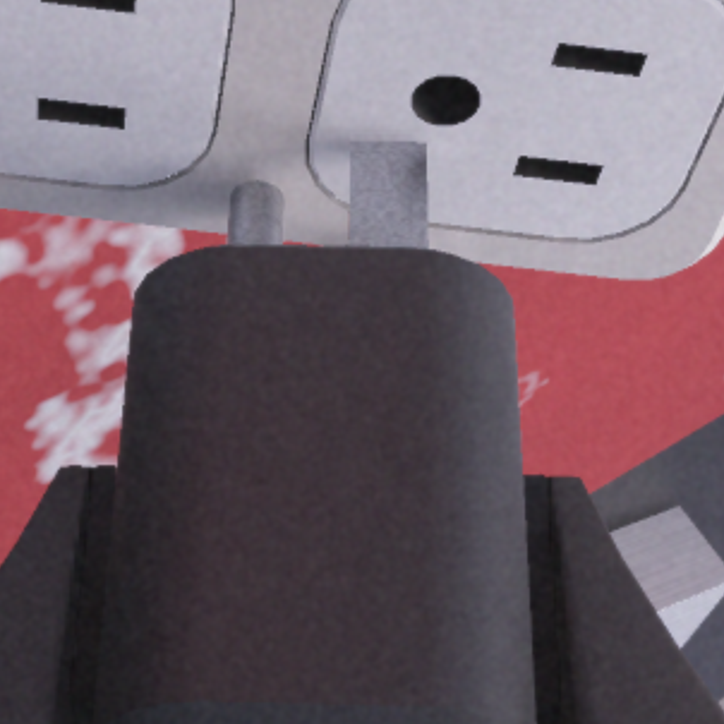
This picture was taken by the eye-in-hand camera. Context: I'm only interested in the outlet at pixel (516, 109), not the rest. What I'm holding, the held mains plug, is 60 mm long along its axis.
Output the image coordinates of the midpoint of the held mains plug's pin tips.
(325, 197)
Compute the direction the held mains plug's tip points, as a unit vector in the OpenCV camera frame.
[0.03, -0.83, 0.56]
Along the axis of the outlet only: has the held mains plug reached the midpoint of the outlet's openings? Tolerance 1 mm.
Yes
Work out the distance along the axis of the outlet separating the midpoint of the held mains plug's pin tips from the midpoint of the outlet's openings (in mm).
0.3 mm
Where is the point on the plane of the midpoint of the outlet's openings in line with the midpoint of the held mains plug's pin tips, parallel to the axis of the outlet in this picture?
(325, 194)
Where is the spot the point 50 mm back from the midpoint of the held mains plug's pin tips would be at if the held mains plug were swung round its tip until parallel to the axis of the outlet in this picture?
(313, 717)
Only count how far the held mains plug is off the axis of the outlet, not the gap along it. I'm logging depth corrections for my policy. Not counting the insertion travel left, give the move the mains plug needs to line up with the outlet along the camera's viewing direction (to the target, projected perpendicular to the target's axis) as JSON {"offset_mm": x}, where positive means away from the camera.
{"offset_mm": -9.5}
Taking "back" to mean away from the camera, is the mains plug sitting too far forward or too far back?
too far back
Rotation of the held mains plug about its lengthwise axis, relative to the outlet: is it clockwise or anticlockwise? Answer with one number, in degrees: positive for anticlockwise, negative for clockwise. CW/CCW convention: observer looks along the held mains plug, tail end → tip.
+8
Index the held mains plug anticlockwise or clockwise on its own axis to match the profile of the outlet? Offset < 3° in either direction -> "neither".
Clockwise
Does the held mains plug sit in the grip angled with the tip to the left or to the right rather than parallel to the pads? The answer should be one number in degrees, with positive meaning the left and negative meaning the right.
0
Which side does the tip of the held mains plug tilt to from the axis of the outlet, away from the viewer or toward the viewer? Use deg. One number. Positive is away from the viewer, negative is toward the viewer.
+1
